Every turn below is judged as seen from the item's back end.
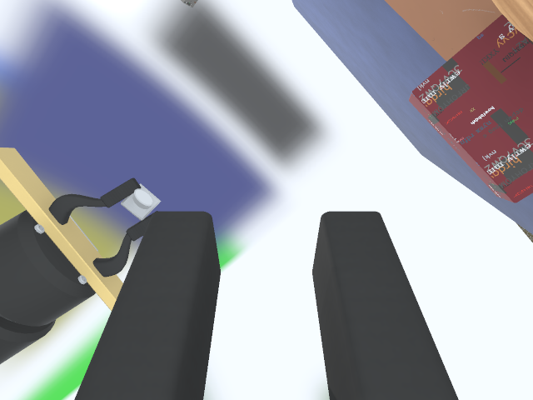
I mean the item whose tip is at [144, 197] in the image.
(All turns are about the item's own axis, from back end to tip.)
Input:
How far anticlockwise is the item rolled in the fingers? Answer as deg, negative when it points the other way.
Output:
-14
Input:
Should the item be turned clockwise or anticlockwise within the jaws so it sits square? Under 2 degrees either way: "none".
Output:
Anticlockwise
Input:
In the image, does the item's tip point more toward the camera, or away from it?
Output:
Toward
